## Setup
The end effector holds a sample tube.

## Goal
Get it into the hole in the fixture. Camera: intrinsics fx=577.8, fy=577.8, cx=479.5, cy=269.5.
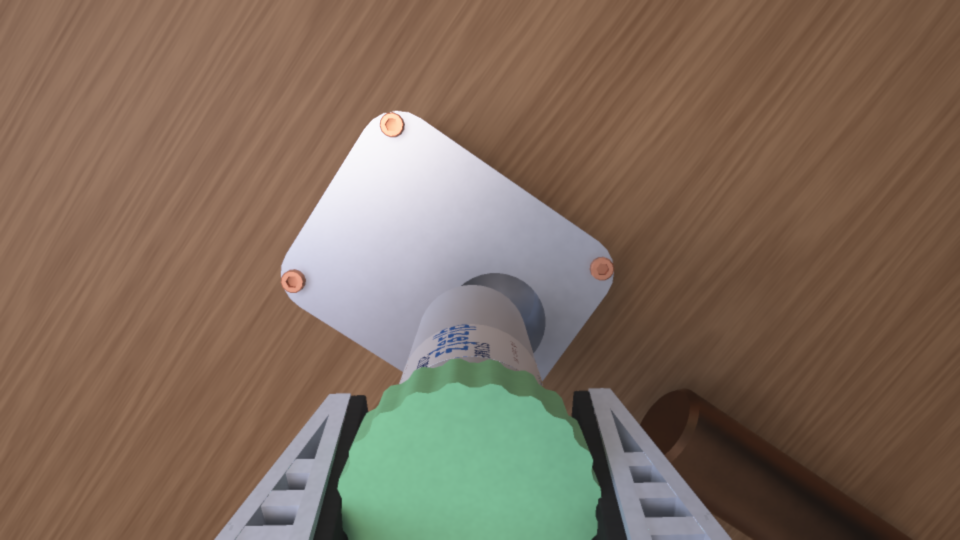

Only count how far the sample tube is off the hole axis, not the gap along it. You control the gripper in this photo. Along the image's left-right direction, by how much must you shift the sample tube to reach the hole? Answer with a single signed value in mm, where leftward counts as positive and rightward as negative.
-6 mm
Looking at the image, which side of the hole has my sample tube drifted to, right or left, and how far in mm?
Left, 6 mm
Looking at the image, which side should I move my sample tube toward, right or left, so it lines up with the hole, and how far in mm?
Right, 6 mm
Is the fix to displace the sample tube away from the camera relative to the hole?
Yes
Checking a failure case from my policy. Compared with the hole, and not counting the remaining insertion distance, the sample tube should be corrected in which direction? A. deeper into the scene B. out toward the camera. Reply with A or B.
A
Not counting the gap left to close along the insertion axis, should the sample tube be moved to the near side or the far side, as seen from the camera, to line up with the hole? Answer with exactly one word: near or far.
far
